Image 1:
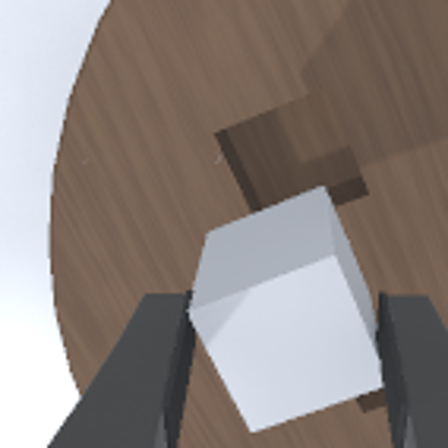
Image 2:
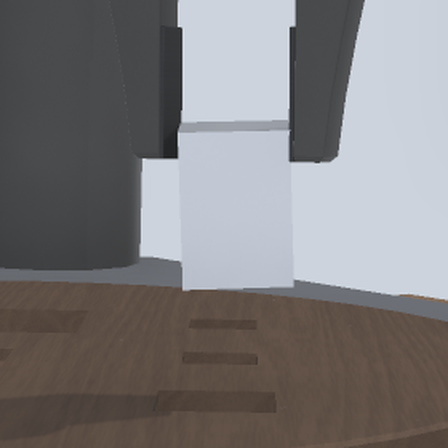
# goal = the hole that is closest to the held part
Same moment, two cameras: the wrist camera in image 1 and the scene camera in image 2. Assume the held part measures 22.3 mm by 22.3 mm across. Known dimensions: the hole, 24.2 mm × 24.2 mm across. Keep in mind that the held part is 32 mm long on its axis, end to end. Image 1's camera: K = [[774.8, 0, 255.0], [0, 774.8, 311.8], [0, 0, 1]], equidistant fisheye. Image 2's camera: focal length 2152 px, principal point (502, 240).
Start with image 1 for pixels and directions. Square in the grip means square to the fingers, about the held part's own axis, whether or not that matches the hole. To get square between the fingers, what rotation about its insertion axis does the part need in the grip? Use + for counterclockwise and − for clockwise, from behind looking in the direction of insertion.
-23°

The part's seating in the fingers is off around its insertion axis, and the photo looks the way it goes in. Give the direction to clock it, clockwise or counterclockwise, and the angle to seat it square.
clockwise, 23°

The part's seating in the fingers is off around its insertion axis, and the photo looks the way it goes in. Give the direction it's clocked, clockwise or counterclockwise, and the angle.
counterclockwise, 23°

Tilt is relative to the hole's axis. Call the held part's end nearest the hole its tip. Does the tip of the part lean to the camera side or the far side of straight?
It leans to the far side, by 4°.

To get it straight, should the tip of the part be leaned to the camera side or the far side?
Lean it 4° to the camera side.

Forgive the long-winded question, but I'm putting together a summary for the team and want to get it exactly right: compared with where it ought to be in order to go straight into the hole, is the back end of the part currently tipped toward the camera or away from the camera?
Toward

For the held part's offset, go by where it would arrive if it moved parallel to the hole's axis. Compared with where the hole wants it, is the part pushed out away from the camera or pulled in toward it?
Pushed out

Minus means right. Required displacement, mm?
1 mm

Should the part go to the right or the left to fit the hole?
It should go to the left.

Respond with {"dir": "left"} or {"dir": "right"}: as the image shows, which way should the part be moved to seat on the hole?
{"dir": "left"}
